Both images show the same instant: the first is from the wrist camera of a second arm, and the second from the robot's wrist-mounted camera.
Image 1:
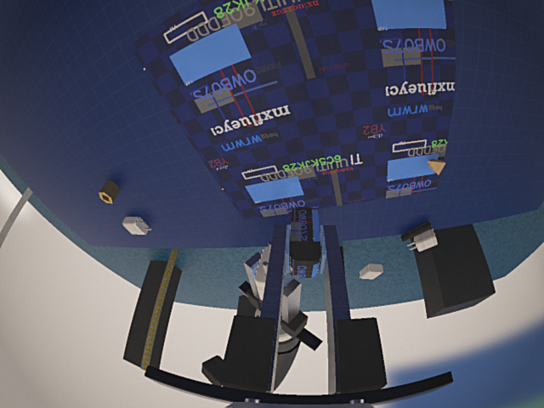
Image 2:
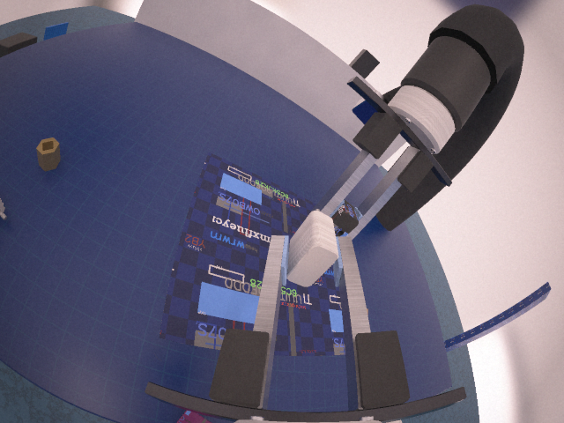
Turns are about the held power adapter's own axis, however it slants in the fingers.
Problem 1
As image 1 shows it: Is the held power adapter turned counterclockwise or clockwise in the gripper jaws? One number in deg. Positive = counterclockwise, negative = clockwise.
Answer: 30
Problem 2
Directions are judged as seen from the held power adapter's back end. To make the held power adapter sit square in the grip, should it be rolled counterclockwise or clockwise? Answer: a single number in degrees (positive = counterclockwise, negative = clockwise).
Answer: 30
